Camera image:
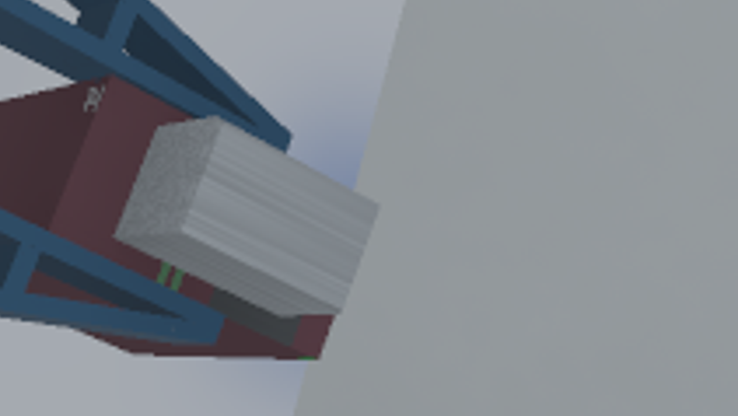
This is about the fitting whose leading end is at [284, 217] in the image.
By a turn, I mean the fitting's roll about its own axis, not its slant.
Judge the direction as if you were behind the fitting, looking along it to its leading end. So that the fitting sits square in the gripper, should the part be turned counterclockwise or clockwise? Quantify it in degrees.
0°
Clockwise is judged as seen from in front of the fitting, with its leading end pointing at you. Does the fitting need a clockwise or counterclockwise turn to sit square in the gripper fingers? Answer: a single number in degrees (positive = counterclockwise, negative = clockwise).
0
